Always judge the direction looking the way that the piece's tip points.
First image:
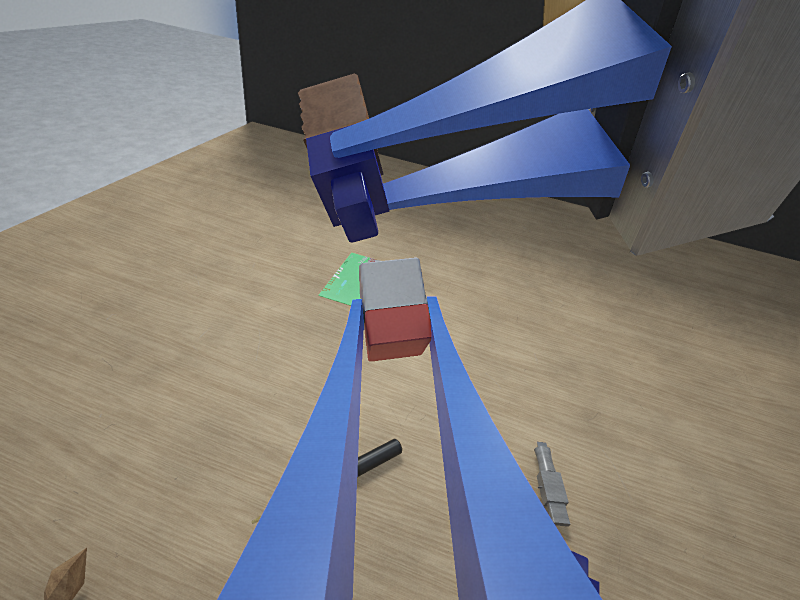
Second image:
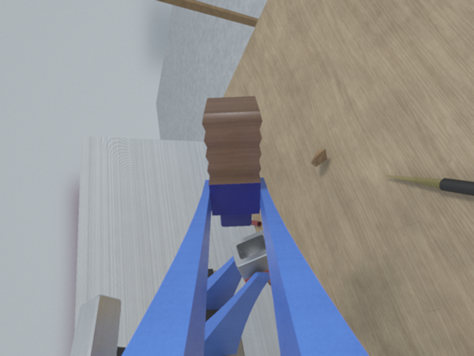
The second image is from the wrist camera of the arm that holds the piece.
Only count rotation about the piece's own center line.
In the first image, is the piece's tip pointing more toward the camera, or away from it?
Toward
